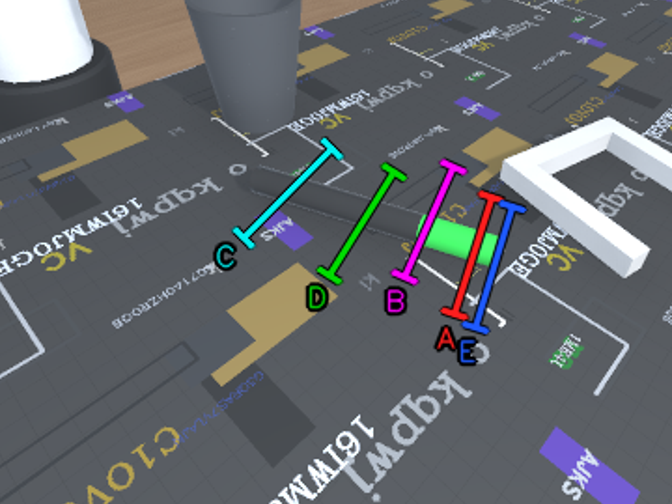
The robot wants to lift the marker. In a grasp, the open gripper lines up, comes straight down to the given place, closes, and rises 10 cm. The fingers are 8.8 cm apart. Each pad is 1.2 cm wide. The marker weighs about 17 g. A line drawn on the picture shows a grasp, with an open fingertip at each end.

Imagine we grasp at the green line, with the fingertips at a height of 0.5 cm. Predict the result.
It's held firmly, and lifts cleanly.
